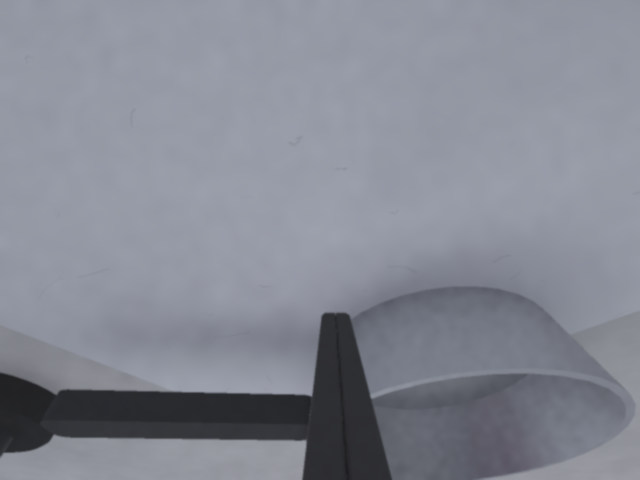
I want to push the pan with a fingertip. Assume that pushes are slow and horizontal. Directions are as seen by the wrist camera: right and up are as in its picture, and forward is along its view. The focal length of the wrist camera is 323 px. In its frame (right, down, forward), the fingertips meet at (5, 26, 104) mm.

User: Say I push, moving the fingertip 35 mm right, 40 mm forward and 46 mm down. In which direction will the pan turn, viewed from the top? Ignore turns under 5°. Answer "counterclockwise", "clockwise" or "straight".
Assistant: straight

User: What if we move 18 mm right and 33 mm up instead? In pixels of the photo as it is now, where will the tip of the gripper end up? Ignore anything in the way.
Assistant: (389, 218)

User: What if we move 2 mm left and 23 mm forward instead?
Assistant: (326, 306)

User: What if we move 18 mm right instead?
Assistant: (392, 321)

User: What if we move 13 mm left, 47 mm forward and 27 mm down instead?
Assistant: (301, 352)

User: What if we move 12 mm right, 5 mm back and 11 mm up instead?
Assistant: (374, 290)

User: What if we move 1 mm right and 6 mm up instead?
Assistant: (338, 302)

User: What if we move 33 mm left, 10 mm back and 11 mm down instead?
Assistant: (222, 368)
